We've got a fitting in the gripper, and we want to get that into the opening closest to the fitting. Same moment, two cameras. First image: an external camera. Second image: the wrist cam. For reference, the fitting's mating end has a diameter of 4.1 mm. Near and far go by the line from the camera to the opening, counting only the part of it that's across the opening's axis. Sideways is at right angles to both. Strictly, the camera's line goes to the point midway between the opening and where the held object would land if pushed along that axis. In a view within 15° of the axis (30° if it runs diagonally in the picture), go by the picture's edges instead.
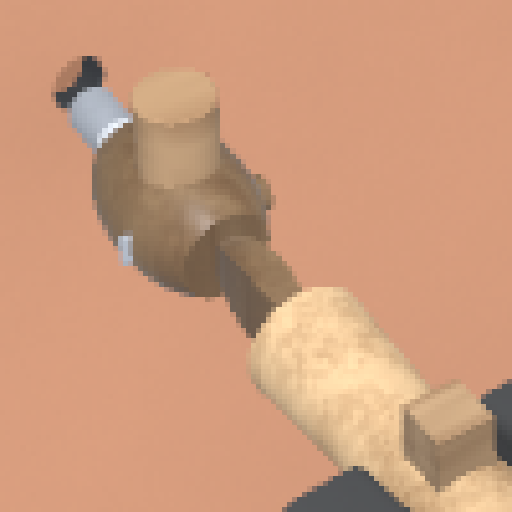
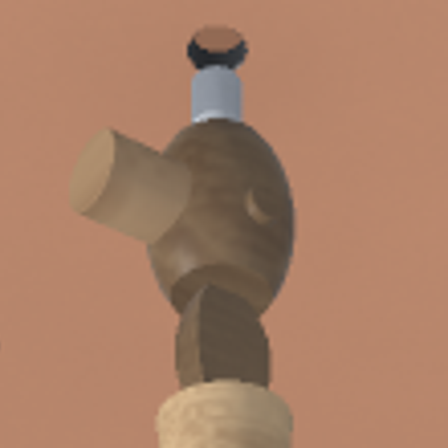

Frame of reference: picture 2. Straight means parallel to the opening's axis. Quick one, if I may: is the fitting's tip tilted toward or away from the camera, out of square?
Toward

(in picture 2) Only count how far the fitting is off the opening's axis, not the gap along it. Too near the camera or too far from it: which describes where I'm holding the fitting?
Too far from it.
